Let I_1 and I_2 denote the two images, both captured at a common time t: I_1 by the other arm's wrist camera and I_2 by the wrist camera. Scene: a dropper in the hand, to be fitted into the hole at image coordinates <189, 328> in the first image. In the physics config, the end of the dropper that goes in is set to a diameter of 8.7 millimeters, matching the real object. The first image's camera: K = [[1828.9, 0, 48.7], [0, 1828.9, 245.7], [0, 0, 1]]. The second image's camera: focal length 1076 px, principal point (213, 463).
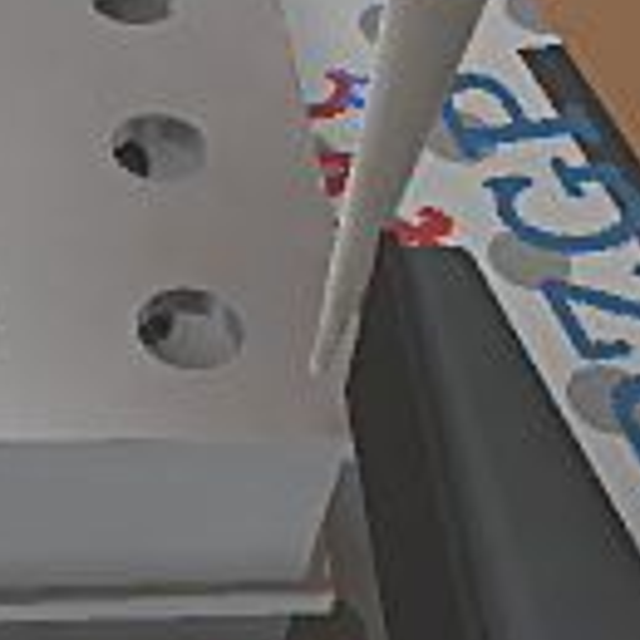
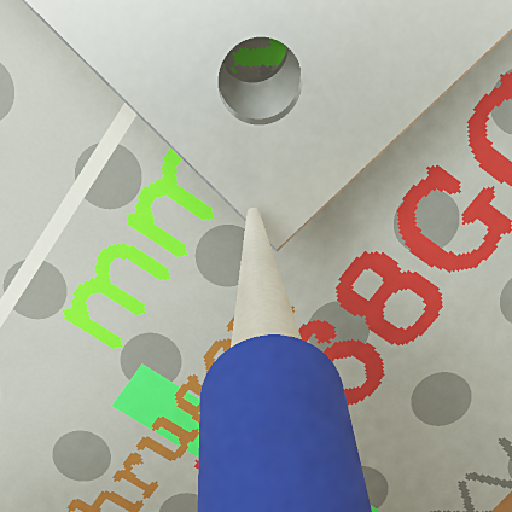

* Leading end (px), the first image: (318, 370)
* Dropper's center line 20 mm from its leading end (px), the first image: (361, 235)
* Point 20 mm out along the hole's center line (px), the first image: (216, 198)
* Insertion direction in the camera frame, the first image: [-0.08, 0.68, 0.73]
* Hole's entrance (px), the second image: (260, 81)
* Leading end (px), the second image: (253, 213)
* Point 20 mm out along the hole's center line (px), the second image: (266, 114)
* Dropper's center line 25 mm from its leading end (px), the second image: (259, 280)
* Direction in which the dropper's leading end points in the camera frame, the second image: [0.00, -0.51, 0.86]
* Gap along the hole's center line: 7 mm
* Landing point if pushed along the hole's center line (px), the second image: (251, 198)
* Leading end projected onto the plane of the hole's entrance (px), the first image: (305, 415)
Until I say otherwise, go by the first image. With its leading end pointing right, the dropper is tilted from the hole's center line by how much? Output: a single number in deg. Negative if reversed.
-1
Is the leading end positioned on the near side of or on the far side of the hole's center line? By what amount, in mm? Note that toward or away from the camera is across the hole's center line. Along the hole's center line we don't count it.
8 mm to the near side
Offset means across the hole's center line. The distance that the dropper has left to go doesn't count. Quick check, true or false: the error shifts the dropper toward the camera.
True
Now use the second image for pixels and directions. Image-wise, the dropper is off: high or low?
Low
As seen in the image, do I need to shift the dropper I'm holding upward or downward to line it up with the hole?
upward
